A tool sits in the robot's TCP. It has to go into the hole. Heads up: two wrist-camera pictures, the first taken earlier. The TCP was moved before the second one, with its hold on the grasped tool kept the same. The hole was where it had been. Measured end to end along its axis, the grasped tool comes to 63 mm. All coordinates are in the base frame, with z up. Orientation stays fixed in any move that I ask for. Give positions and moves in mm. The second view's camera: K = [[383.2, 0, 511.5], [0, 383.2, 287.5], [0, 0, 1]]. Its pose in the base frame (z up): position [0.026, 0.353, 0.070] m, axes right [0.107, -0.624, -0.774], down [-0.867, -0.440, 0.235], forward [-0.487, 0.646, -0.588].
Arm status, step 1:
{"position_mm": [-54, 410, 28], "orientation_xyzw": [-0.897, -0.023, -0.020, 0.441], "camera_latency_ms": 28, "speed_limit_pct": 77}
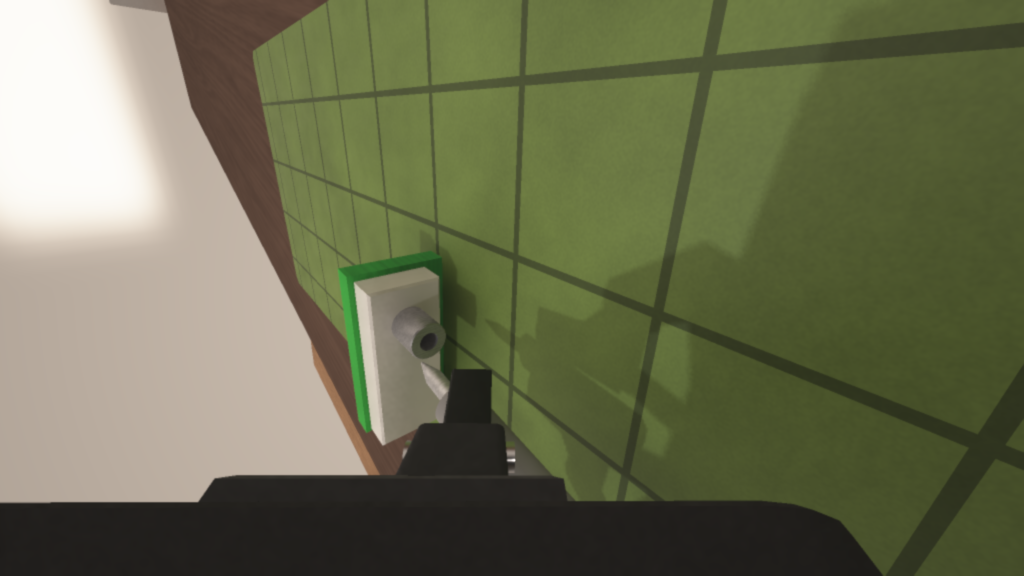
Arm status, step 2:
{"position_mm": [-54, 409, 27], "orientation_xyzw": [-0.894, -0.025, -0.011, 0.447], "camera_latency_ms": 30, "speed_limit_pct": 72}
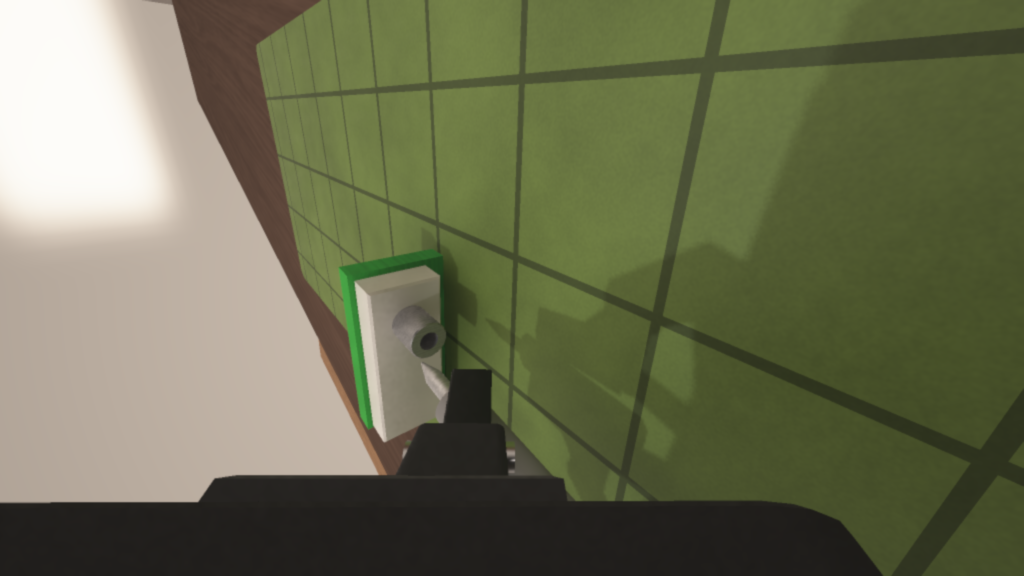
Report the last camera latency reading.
30 ms
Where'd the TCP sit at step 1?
[-54, 410, 28]
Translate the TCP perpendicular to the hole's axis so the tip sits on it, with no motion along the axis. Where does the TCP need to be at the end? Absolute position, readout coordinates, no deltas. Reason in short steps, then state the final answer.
Now at [-54, 409, 27]
Move by [1, 0, -7]
x: -54 + 1 = -53
y: 409 + 0 = 409
z: 27 - 7 = 20
Final answer: [-53, 409, 20]
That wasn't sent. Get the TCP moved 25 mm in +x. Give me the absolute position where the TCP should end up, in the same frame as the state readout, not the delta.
[-29, 409, 27]
